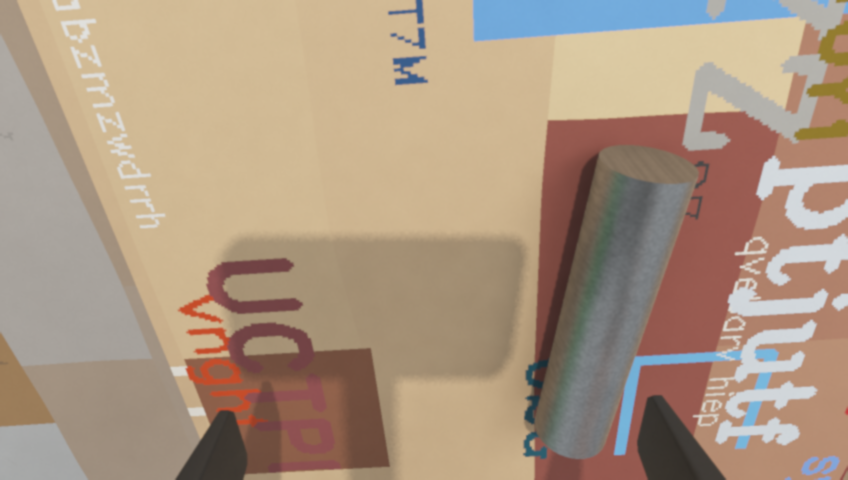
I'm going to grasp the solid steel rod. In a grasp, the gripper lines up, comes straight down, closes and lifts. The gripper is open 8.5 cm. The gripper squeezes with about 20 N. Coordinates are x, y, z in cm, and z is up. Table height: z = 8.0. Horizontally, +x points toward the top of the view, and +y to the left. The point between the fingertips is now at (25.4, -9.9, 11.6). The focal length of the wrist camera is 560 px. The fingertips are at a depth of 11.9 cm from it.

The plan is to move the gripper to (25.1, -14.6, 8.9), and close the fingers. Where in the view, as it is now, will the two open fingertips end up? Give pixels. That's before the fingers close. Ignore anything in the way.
(455, 355) and (787, 343)

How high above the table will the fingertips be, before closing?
0.9 cm

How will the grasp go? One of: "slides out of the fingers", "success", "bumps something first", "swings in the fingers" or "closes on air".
success
